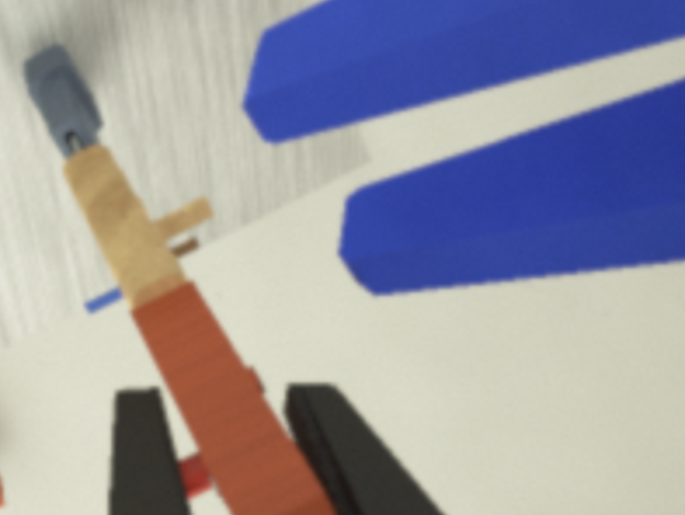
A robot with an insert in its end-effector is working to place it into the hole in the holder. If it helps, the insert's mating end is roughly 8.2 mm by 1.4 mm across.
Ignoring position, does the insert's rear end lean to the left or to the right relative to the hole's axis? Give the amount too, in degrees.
right, 6 deg

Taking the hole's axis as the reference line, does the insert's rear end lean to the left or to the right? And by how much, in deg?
right, 6 deg

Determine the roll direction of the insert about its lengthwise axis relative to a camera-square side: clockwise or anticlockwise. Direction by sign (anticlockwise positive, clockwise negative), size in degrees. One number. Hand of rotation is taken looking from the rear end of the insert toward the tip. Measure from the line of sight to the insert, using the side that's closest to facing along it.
-2

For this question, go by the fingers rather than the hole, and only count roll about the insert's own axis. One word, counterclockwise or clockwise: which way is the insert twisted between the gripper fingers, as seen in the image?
counterclockwise

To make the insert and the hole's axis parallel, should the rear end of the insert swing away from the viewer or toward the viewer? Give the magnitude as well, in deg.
away, 1 deg

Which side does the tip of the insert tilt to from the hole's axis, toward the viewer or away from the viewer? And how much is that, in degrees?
away, 1 deg

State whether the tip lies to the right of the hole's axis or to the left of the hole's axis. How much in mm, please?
0 mm
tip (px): (79, 152)
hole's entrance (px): (79, 151)
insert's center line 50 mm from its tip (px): (157, 291)
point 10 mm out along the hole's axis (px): (87, 176)
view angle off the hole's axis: 29 deg
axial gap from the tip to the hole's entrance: 0 mm
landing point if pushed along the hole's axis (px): (79, 151)
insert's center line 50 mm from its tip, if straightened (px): (127, 307)
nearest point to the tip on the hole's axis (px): (79, 151)
